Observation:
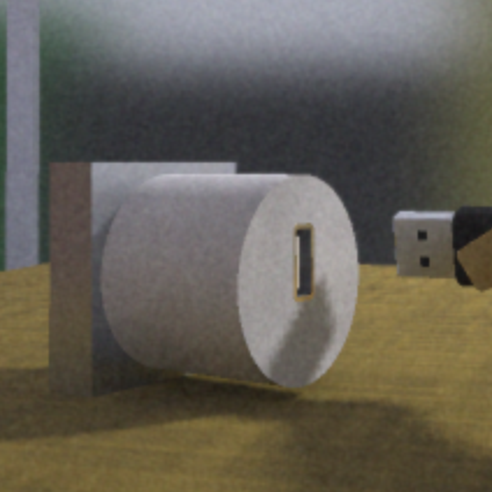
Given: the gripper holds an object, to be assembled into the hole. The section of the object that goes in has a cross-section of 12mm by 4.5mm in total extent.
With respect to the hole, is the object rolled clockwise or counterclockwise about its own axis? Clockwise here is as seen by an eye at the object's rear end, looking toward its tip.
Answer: Counterclockwise
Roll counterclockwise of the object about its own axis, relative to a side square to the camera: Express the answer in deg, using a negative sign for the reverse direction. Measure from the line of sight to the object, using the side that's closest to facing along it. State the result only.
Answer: +19
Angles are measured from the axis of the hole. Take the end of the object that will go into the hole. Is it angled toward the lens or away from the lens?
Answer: Toward the lens
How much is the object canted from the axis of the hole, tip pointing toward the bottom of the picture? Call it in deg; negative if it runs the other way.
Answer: +1
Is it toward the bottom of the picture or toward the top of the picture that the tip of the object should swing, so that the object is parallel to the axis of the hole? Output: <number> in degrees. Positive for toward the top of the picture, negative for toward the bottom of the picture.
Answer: +1
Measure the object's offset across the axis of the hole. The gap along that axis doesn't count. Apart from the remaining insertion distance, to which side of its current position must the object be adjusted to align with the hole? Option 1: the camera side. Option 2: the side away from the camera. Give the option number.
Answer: 1
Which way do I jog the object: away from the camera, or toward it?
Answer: toward
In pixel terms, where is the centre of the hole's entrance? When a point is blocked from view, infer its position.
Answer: (303, 262)
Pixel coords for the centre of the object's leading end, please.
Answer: (398, 243)
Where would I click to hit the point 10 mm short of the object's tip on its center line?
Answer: (448, 245)
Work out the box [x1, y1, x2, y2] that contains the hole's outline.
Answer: [296, 228, 311, 297]
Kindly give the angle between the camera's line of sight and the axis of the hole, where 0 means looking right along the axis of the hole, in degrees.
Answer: 56
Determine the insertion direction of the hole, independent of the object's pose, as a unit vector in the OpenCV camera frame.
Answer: [-0.80, 0.02, 0.60]
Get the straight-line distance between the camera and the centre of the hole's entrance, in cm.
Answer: 21.0 cm
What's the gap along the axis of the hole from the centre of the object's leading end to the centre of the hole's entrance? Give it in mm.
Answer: 8.5 mm
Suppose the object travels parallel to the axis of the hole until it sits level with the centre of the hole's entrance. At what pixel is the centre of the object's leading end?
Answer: (360, 242)
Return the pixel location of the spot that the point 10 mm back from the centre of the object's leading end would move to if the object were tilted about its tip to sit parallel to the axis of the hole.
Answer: (444, 246)
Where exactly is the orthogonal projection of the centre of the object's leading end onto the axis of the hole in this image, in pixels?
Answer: (342, 264)
